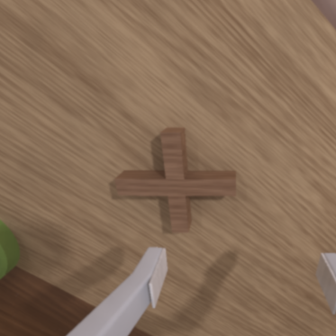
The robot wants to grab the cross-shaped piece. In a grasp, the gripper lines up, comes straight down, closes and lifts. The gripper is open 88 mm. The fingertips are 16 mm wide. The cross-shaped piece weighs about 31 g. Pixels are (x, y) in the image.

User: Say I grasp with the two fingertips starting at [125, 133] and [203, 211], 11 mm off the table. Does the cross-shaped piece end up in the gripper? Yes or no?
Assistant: Yes
